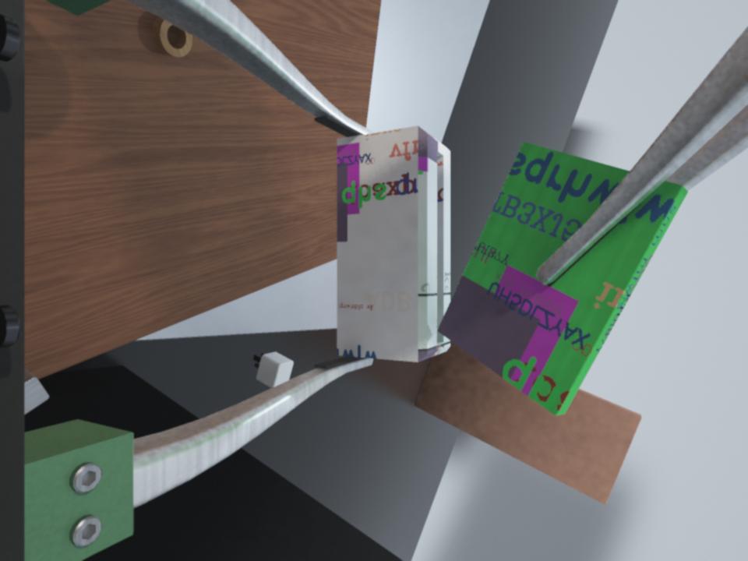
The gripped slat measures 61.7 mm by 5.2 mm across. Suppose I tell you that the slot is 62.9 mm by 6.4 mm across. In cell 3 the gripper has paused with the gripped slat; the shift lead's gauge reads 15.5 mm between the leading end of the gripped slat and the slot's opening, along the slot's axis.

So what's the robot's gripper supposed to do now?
Tilt the gripped slat's back end 23° up in the image and 23° farther from the camera, pivoting on its leading end. Roll it 2° counterclockwise, as seen from its back end. Shift the gripped slat 1.4 mm down in the image and 5.7 mm farther from the camera. Then push it straight in.

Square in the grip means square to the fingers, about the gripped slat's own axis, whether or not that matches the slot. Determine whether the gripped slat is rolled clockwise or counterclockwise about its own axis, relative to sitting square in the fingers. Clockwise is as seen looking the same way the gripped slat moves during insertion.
Clockwise

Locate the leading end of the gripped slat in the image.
x=482, y=242

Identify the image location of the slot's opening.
x=440, y=248

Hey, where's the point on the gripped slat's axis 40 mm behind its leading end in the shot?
x=604, y=301

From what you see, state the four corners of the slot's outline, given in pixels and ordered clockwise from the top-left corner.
x=437, y=150, x=443, y=155, x=443, y=342, x=437, y=344

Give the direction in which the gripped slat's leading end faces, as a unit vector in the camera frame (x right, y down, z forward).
[-0.60, -0.42, 0.68]

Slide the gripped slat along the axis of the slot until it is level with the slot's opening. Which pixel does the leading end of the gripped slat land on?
x=434, y=244
